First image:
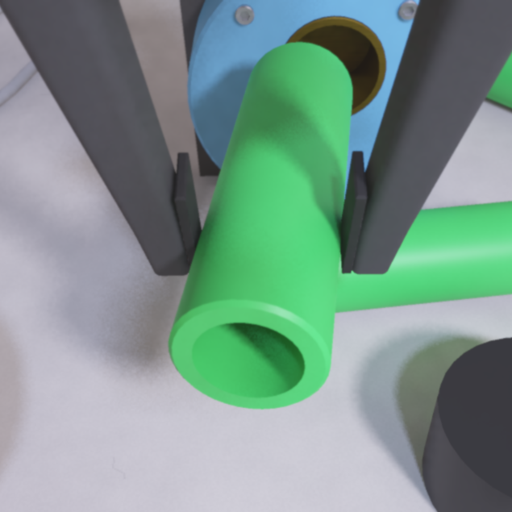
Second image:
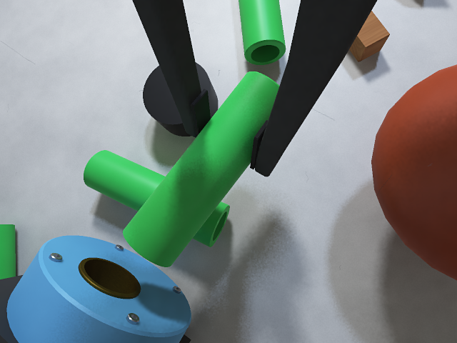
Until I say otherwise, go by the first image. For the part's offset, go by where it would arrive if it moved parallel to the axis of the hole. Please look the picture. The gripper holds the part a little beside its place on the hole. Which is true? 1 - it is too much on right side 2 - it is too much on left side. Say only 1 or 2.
2

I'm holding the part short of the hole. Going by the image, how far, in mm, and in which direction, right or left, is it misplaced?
11 mm, left

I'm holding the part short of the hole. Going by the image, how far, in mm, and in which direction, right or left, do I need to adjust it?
11 mm, right

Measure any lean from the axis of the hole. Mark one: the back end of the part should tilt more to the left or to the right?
right

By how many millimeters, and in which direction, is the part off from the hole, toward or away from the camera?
9 mm toward the camera

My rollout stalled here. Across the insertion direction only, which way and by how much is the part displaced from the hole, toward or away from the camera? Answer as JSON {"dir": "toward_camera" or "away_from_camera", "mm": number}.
{"dir": "toward_camera", "mm": 9}

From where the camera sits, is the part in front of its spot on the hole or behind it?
in front

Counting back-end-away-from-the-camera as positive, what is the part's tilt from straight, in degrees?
-2 degrees

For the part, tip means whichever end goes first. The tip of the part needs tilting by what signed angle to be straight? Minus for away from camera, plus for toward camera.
+2°

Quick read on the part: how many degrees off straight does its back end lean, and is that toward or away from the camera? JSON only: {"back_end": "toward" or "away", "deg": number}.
{"back_end": "toward", "deg": 2}
